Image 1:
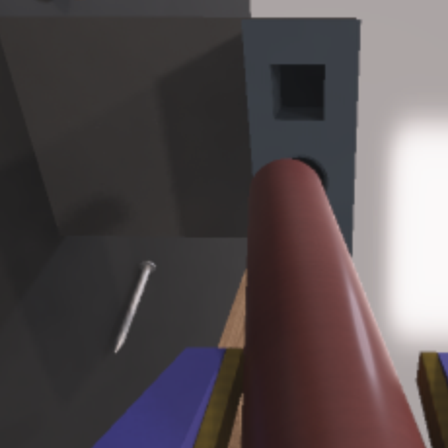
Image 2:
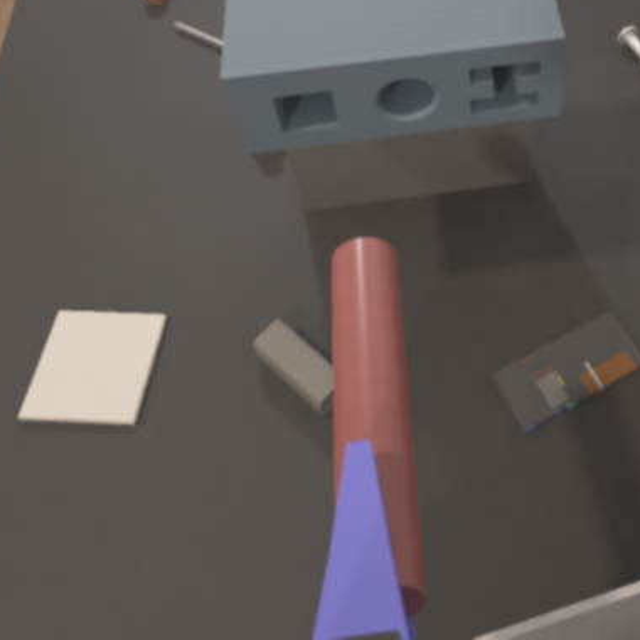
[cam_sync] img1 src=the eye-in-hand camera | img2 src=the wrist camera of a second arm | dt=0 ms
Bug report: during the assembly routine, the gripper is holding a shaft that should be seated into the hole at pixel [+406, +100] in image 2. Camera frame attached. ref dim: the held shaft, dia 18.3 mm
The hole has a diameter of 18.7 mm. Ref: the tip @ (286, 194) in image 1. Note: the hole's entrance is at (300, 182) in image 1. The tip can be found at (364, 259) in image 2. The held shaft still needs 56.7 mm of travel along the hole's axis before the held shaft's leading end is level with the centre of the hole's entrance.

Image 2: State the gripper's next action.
Tilt the shaft's tail end 9.4 degrees away from the viewer, pivoting on its tip. Shift the shaft 16.4 mm to the right. Then push it straight in.
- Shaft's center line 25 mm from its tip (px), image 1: (294, 240)
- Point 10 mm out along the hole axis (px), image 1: (297, 191)
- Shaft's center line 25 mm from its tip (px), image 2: (368, 335)
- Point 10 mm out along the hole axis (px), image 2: (409, 124)
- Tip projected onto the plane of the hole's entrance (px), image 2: (355, 104)
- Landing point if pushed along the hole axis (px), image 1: (302, 139)
